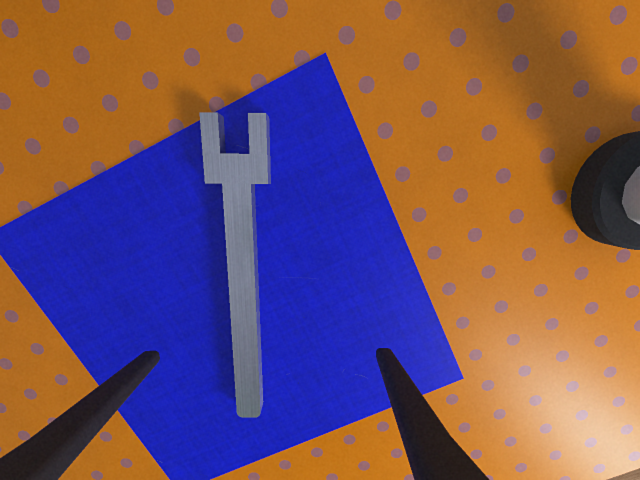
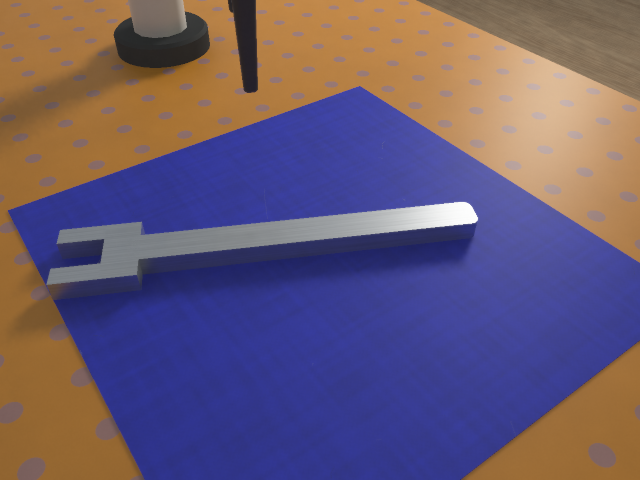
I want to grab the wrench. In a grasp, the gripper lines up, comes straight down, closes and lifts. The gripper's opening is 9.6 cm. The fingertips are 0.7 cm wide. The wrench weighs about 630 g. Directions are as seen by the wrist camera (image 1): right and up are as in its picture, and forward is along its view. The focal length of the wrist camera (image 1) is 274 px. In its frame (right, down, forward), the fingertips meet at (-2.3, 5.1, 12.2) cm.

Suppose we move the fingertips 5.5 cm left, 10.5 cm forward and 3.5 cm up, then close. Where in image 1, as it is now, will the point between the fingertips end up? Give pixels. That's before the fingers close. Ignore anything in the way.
(225, 259)

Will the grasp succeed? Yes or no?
Yes

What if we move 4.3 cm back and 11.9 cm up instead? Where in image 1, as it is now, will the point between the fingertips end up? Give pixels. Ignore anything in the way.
(239, 3)

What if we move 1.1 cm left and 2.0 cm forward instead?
(253, 338)

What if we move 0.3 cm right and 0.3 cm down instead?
(275, 360)

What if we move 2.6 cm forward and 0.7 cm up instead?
(276, 321)

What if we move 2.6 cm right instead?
(326, 354)

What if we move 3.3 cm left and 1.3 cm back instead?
(177, 368)

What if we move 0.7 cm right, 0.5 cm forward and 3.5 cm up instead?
(284, 273)

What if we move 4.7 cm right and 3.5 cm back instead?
(394, 400)
